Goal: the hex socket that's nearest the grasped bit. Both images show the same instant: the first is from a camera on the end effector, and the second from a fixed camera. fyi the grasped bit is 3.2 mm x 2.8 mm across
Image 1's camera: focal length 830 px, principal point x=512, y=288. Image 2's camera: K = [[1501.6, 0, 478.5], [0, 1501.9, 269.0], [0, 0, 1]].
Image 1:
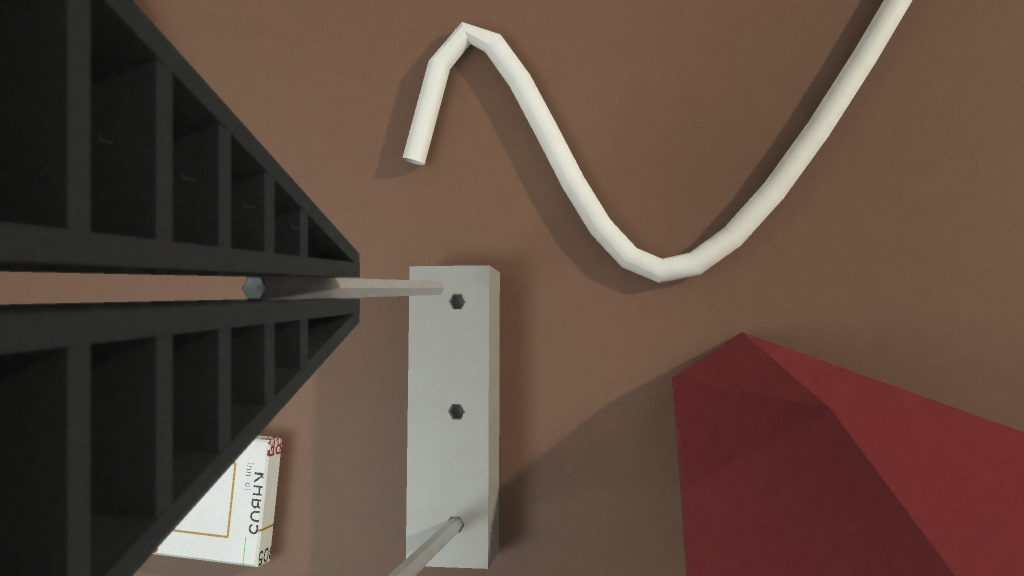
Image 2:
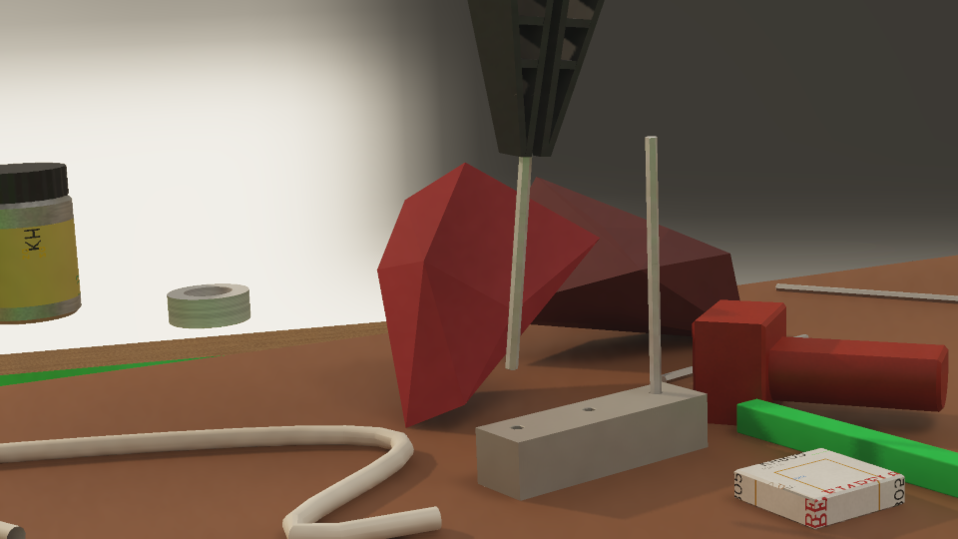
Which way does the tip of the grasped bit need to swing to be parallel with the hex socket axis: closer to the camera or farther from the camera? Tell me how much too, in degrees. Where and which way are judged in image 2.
0°
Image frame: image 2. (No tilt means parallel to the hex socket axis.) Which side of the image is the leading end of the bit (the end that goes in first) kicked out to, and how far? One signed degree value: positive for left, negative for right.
6°
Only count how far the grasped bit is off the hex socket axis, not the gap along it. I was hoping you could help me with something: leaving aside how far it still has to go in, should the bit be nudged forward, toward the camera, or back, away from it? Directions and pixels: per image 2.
back
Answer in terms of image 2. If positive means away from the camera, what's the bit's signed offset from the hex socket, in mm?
-1.7 mm
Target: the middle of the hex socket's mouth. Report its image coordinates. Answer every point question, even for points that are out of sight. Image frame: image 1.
x=456, y=301
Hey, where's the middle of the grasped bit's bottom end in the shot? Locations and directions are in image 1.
x=436, y=287
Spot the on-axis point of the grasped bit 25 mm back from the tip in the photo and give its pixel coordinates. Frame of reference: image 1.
x=395, y=287
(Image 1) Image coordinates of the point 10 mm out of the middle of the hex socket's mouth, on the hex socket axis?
x=446, y=298
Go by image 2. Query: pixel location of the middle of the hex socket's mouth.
x=517, y=427
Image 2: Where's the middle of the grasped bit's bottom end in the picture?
x=511, y=368
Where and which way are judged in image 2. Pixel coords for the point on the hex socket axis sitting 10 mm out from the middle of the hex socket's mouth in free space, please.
x=515, y=389
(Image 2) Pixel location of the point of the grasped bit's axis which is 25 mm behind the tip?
x=518, y=271
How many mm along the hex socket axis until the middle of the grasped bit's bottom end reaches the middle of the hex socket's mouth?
15.8 mm
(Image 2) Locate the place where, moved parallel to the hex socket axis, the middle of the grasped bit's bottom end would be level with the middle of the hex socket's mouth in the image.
x=513, y=429
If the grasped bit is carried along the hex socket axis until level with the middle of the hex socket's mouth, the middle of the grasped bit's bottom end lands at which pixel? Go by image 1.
x=453, y=294
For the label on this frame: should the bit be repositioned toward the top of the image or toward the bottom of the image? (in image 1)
Bottom
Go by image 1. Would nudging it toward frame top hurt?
Yes
